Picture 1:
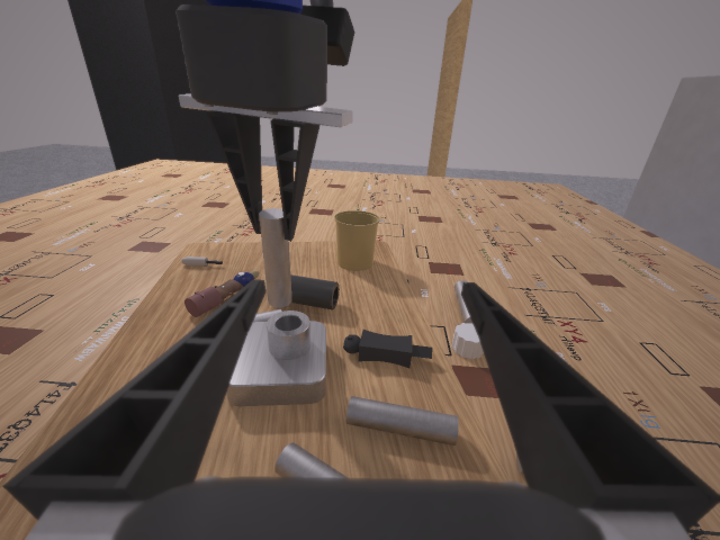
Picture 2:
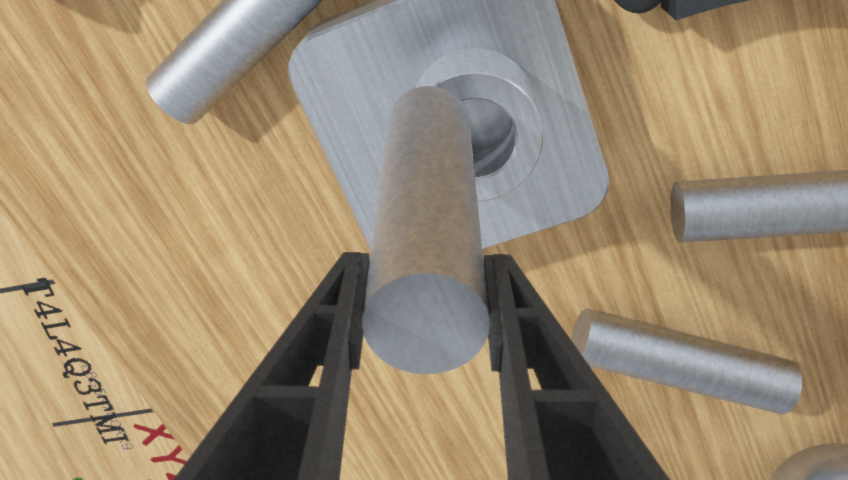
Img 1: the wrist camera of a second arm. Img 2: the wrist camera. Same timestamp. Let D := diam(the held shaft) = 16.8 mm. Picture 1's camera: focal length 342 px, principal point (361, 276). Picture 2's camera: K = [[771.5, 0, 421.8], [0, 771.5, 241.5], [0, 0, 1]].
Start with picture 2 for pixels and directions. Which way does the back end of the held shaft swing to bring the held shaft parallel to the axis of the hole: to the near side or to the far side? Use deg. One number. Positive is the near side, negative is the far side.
4

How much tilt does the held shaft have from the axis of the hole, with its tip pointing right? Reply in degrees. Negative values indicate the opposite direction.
-2

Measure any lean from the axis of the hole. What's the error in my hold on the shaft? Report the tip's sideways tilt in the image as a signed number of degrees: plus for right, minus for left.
-2°

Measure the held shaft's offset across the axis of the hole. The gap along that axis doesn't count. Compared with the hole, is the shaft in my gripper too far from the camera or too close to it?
It's too close to the camera.

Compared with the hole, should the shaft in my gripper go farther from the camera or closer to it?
It should go farther from the camera.
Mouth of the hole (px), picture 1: (288, 322)
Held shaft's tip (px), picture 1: (280, 300)
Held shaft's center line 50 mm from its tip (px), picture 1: (275, 237)
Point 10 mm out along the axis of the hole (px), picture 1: (287, 310)
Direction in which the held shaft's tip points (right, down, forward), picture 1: [-0.06, 0.84, 0.54]
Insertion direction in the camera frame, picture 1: [-0.05, 0.88, 0.47]
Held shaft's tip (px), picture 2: (428, 125)
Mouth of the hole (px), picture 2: (474, 140)
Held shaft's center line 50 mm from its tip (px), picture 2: (426, 258)
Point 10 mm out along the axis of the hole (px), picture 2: (474, 156)
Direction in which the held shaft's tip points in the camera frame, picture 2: [0.01, -0.53, 0.85]
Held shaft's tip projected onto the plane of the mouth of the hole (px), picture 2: (431, 107)
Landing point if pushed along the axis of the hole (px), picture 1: (281, 314)
